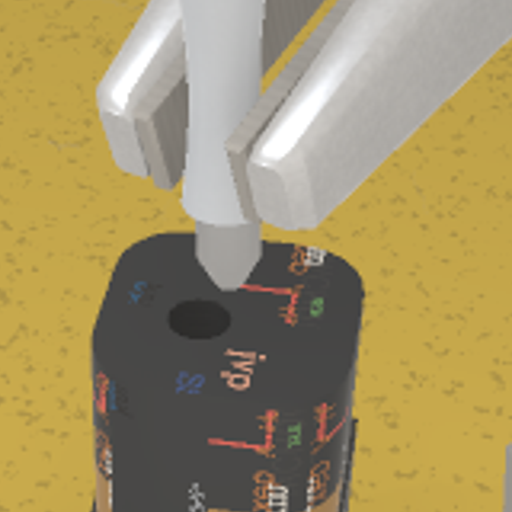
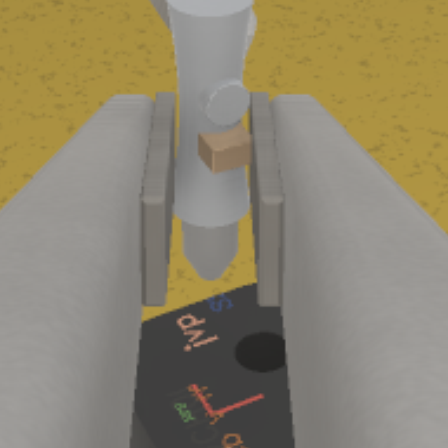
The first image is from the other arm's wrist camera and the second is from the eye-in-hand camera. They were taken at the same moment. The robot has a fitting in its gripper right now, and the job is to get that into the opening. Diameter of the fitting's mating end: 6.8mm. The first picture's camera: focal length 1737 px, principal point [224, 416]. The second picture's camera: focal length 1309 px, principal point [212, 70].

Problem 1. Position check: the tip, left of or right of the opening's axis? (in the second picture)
Left
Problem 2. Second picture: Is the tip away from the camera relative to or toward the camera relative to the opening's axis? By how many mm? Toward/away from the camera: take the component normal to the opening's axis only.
3.4 mm away
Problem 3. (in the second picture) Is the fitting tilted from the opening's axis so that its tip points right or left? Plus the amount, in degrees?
4° left
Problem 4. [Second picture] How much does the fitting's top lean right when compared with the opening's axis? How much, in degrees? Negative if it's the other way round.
+4
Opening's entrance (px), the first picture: [199, 318]
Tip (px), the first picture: [229, 281]
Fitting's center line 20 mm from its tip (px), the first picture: [225, 120]
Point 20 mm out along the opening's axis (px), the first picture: [202, 174]
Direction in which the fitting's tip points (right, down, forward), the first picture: [0.02, 0.75, 0.66]
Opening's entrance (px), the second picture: [263, 351]
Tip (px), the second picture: [210, 272]
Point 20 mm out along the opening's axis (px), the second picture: [256, 222]
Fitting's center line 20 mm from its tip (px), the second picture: [210, 136]
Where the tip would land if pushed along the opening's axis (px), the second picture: [215, 336]
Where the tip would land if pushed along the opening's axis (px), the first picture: [226, 354]
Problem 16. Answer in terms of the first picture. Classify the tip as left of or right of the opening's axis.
Right
